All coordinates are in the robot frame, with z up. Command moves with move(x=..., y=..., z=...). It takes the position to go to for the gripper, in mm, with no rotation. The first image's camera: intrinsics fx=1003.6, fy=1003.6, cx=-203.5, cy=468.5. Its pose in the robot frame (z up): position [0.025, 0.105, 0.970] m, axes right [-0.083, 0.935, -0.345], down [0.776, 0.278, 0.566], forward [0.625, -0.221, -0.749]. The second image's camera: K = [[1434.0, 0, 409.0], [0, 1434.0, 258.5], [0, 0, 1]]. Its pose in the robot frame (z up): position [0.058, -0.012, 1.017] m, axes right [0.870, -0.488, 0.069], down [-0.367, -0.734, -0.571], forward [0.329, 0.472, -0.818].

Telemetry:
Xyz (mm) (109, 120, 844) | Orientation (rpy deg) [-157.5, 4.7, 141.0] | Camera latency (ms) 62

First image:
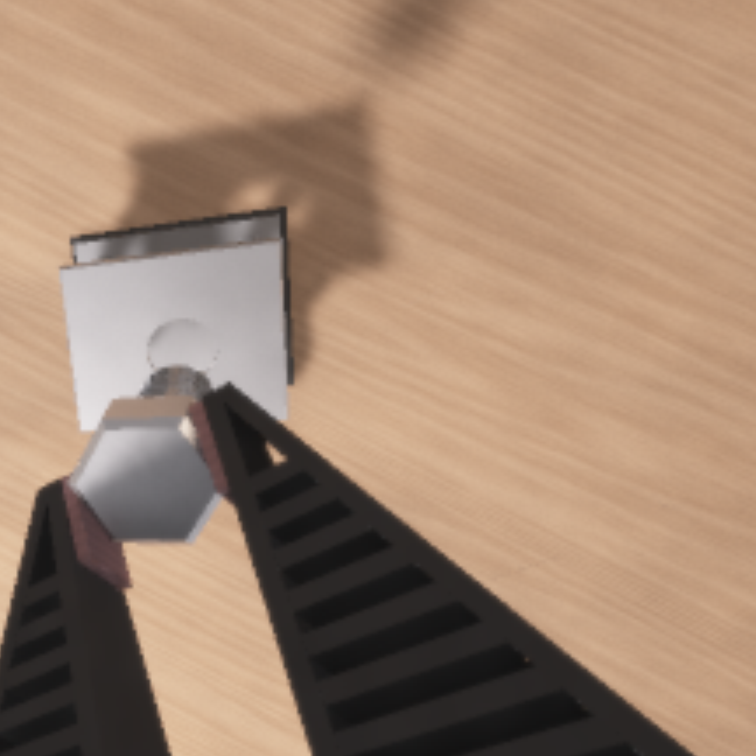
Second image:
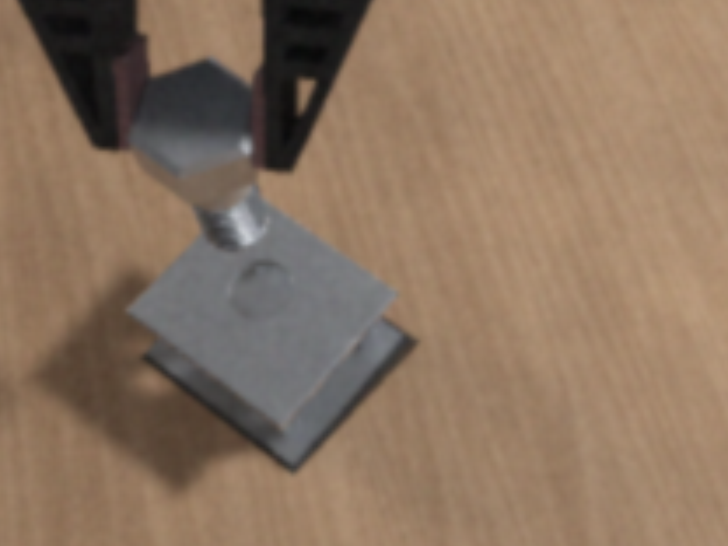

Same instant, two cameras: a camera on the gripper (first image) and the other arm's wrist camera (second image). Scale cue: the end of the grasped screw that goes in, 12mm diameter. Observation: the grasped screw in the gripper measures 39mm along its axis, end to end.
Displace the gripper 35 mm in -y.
move(x=109, y=85, z=844)

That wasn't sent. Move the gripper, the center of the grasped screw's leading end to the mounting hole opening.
move(x=114, y=121, z=818)
